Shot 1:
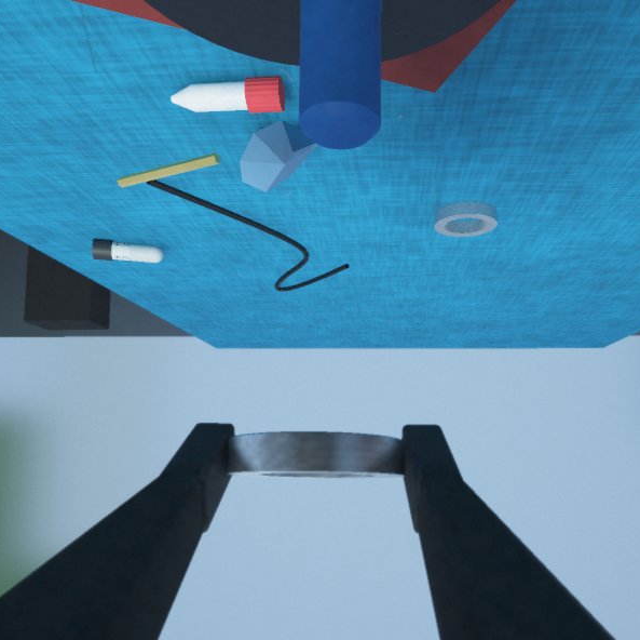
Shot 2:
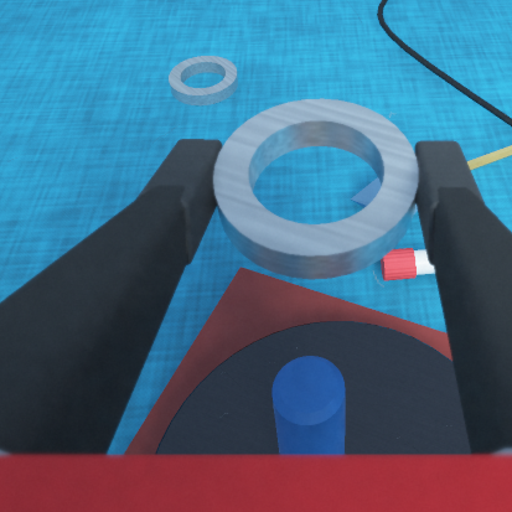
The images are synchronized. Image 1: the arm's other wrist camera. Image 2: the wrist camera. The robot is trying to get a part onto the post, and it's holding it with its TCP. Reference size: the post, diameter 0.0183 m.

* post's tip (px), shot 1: (339, 133)
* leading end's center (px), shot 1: (317, 440)
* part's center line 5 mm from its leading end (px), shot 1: (317, 464)
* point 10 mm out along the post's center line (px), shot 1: (339, 176)
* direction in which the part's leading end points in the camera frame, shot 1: [0.01, -0.98, 0.18]
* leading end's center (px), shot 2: (317, 194)
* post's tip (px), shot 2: (308, 385)
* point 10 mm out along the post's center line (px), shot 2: (307, 363)
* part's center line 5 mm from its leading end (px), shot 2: (317, 176)
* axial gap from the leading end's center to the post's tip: 68.1 mm
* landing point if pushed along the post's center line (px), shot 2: (324, 384)
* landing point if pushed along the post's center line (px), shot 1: (322, 133)

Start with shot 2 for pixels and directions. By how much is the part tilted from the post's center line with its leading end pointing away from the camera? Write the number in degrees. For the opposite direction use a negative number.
5

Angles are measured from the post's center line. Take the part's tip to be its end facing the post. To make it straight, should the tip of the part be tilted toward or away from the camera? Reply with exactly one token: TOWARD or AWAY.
TOWARD

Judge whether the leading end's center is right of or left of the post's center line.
right

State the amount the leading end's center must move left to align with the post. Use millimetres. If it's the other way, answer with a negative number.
3.9
